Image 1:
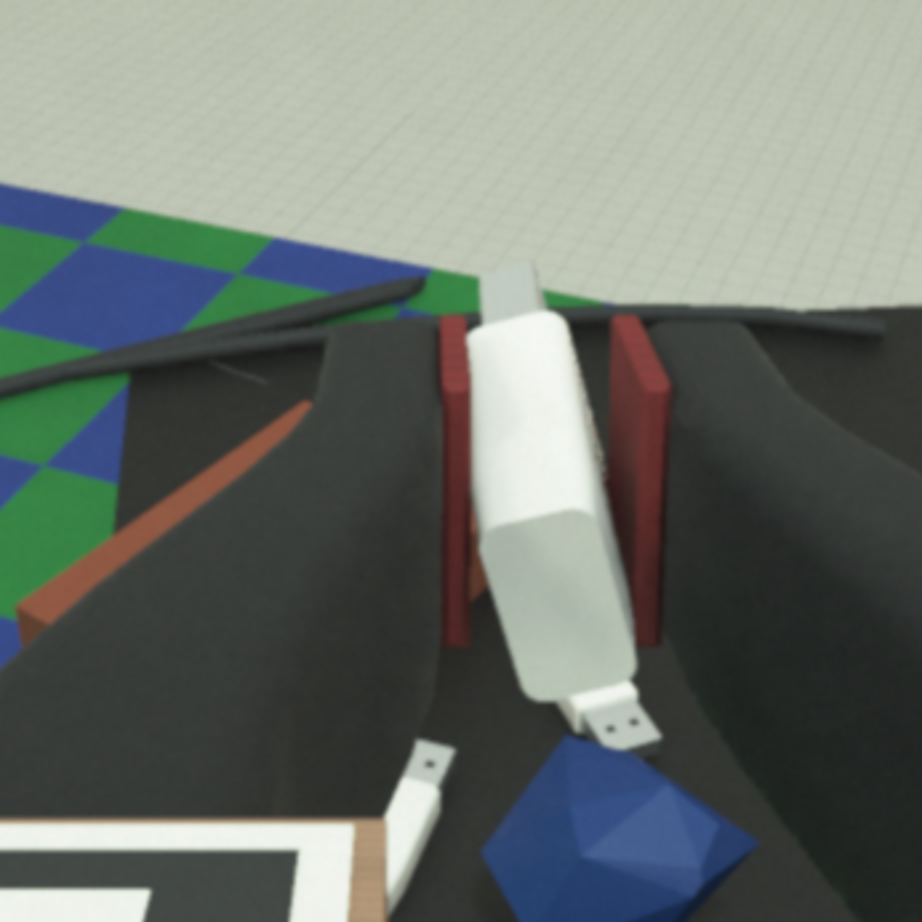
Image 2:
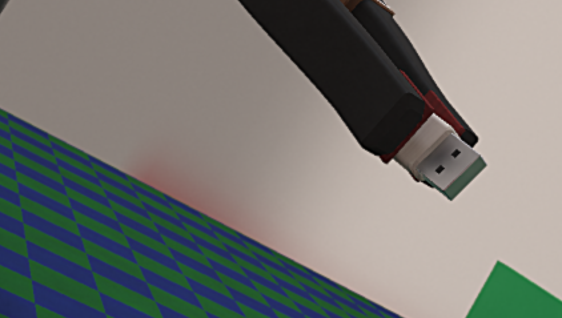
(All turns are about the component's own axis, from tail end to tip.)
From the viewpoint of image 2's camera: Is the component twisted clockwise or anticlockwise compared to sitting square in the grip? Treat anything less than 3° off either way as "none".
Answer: clockwise
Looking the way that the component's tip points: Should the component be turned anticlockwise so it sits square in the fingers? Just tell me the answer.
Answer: no
